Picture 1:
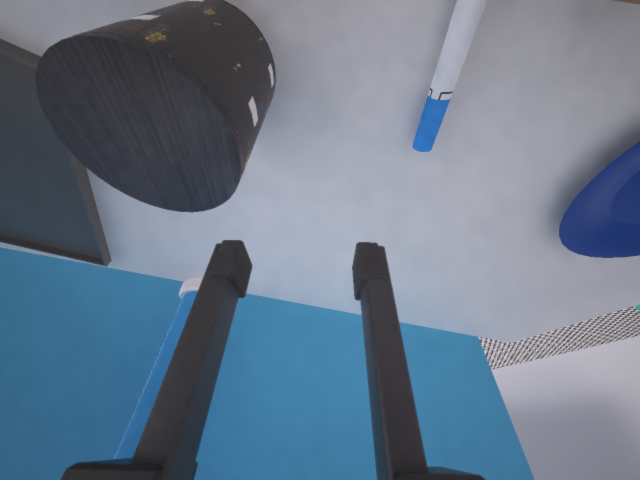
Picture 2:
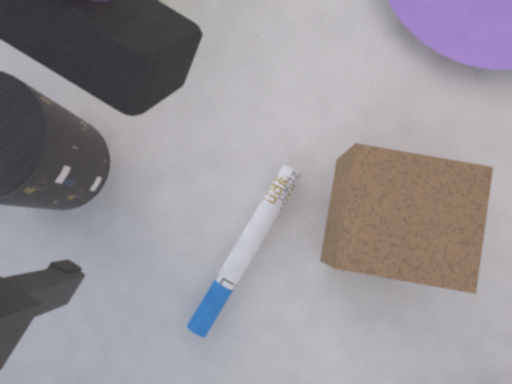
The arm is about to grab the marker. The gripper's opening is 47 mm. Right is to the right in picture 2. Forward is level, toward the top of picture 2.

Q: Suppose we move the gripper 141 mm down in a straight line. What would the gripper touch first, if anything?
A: The can
